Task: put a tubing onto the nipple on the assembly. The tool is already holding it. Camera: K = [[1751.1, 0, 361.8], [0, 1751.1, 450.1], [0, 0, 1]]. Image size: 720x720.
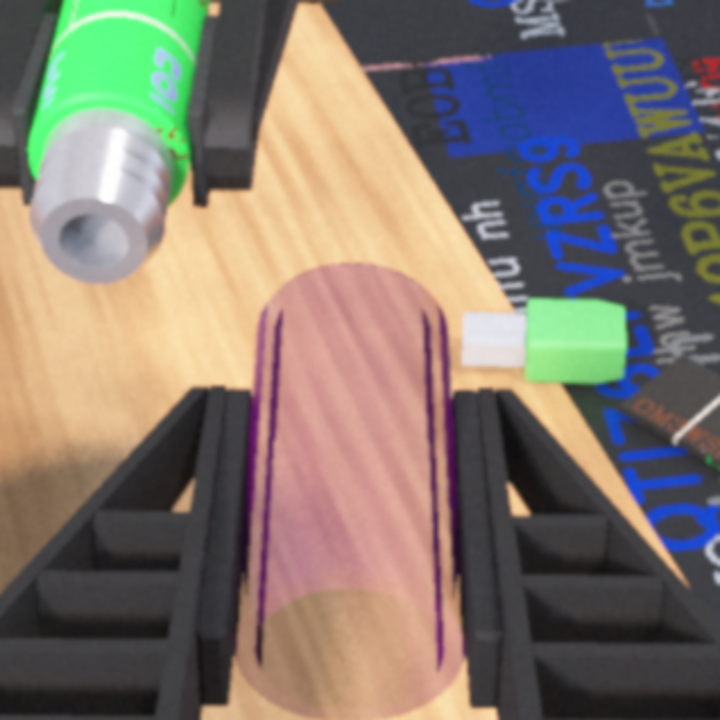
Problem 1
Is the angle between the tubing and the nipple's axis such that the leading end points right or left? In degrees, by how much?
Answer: 0°

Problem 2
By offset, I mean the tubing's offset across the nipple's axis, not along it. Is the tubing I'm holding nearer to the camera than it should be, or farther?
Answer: It's nearer than it should be.

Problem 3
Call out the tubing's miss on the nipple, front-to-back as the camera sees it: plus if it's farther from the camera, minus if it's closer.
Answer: -9.1 mm
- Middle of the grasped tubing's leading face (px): (352, 337)
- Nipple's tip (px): (93, 241)
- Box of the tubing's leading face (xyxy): [256, 261, 448, 408]
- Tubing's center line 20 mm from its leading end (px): (351, 484)
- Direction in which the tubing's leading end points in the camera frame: [0.00, -0.69, 0.72]
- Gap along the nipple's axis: 22.3 mm
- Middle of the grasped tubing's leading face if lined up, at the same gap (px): (68, 379)
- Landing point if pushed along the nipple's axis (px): (353, 200)
